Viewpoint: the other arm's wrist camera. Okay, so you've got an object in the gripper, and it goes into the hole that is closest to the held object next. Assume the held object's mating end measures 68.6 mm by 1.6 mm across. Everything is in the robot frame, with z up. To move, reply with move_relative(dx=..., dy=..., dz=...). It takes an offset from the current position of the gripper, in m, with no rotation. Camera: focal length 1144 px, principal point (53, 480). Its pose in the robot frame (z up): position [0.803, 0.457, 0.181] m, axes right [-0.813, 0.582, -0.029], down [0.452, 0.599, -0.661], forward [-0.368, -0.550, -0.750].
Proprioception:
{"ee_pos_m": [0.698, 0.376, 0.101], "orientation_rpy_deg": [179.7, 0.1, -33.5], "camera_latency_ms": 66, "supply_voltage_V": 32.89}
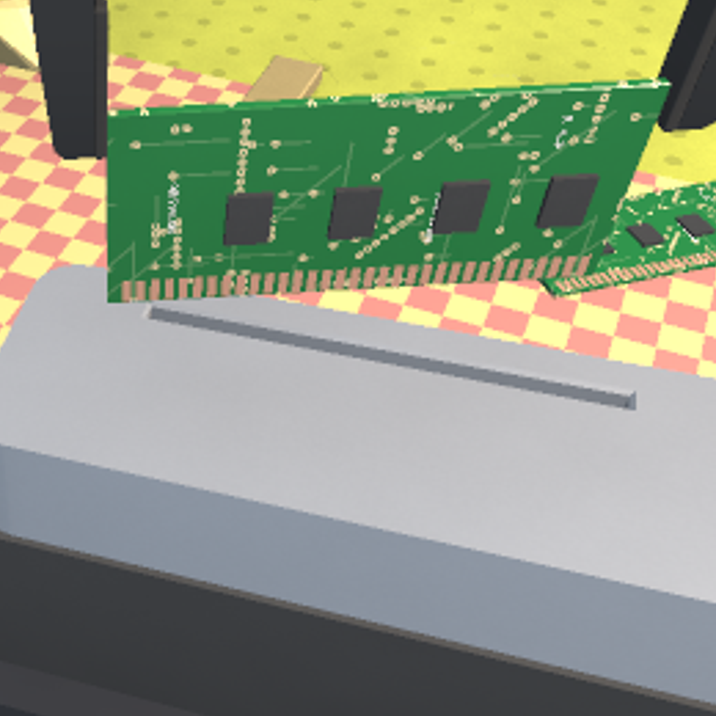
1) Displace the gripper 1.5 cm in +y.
move_relative(dx=0.000, dy=0.015, dz=0.000)
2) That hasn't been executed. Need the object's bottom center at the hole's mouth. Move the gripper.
move_relative(dx=-0.003, dy=0.005, dz=-0.010)
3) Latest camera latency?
66 ms
